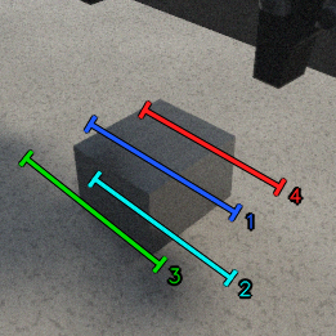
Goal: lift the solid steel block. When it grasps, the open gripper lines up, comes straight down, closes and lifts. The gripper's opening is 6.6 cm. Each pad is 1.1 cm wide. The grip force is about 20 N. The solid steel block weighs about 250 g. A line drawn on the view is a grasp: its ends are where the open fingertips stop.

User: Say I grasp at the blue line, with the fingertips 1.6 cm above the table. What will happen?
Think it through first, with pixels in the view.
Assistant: Open fingertips: [90, 124] and [235, 212]
Way in: clear.
The fingers overlap it by 0.9 cm from their tips.
Width at the pads: 3.3 cm
Once gripped, the pads press on it head-on.
Weight: about 250 g
Center of mass: [155, 172], 0.0 cm horizontally from the middle of where it's gripped
The pads can hold that.
Answer: It's held firmly, and lifts cleanly.
